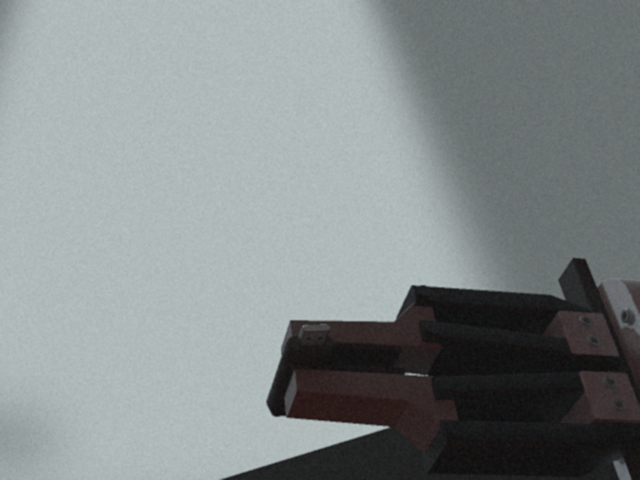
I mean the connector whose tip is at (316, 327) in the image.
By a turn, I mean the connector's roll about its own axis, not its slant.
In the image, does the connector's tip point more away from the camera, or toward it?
Toward

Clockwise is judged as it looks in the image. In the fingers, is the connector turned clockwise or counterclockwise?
Counterclockwise

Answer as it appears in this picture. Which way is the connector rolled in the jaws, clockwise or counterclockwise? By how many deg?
Counterclockwise, 5.9°
